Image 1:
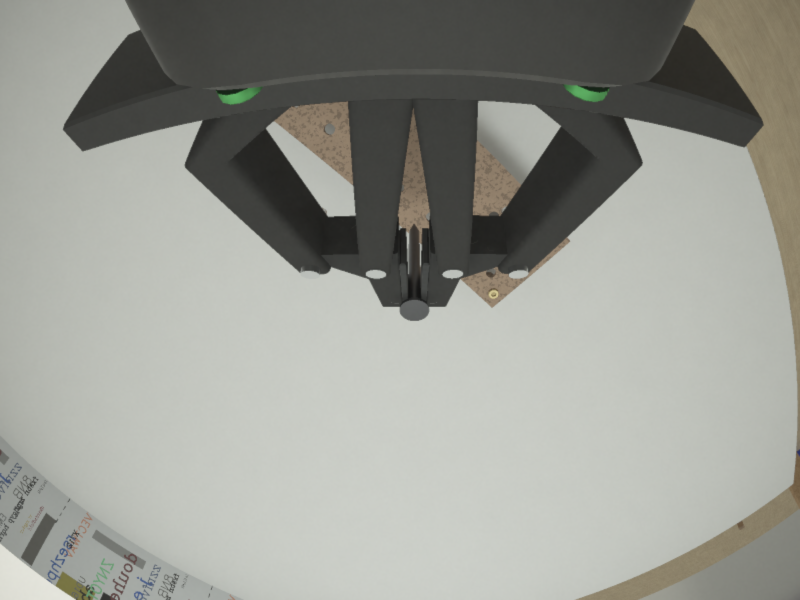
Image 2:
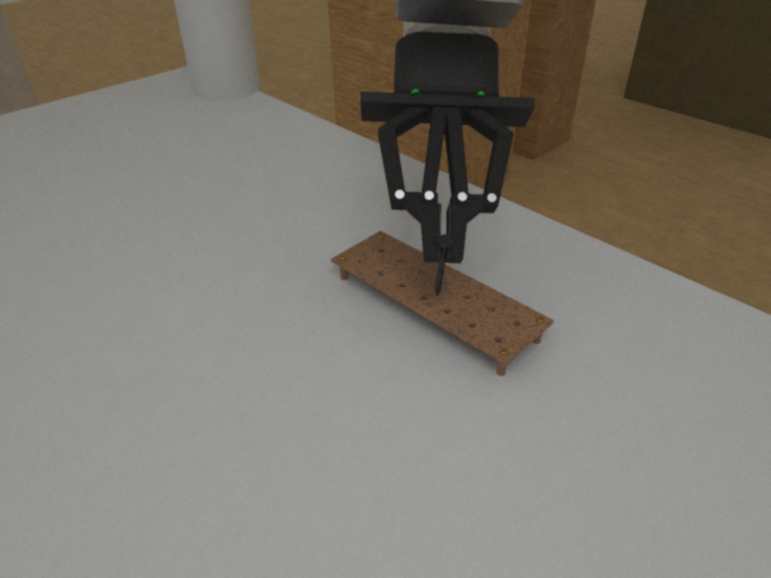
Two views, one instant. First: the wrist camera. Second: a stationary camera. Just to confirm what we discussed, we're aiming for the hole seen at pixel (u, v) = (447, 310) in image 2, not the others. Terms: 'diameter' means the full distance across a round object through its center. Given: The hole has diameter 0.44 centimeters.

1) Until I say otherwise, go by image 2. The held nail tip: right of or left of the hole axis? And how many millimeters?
Left, 6 mm
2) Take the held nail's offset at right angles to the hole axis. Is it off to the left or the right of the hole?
left
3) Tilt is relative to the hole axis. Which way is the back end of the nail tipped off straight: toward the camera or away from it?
The back end is tipped toward the camera.
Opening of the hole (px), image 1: (431, 217)
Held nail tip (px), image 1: (414, 224)
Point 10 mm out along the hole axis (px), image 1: (431, 225)
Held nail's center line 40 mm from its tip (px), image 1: (414, 297)
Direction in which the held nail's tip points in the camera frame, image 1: [0.02, -0.68, 0.73]
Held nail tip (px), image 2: (436, 296)
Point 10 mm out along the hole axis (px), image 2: (448, 297)
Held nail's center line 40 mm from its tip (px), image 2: (444, 247)
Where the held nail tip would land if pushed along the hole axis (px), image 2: (436, 310)
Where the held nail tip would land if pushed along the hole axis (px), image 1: (415, 215)
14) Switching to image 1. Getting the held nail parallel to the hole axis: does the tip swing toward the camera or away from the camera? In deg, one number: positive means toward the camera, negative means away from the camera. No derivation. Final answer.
-13
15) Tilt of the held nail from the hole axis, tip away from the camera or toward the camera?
Toward
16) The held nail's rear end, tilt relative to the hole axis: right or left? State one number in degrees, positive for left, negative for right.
-3
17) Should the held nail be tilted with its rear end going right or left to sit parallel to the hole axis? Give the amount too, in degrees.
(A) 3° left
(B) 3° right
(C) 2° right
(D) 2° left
A
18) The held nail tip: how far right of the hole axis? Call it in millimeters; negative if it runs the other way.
-6
